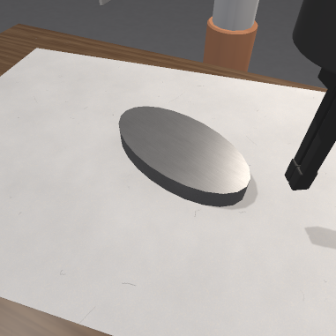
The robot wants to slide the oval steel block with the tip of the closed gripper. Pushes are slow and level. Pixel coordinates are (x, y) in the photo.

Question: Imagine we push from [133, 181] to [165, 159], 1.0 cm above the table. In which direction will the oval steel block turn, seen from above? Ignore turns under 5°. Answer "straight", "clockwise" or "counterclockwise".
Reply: straight
